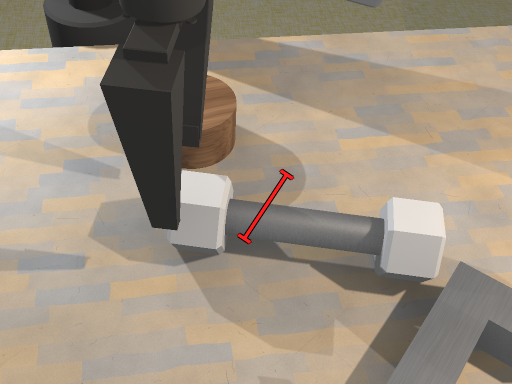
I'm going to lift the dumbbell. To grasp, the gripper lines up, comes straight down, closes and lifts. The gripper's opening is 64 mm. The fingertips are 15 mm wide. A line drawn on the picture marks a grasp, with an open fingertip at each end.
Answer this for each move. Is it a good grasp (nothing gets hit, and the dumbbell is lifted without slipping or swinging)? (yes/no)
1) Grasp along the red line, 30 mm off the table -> no
